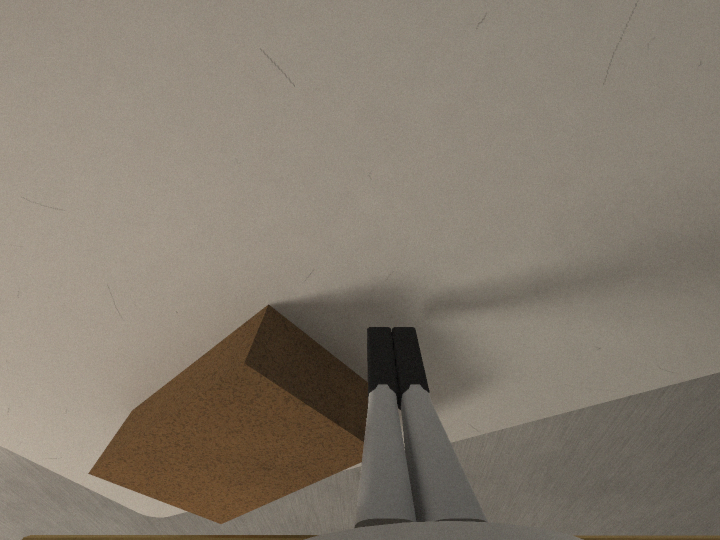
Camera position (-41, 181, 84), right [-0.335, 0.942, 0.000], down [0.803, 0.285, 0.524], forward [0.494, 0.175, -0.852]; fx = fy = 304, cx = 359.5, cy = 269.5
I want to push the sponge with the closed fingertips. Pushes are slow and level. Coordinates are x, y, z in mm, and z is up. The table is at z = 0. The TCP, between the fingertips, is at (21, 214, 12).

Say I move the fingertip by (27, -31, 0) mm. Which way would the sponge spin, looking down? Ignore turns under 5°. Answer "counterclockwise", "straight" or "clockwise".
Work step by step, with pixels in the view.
The push goes from (390, 336) to (277, 368).
In the view, it goes mostly left.
The center of mass is at (241, 429).
The push's line passes above the center of mass.
Pushing left, above the center of mass, turns it counterclockwise.
Answer: counterclockwise
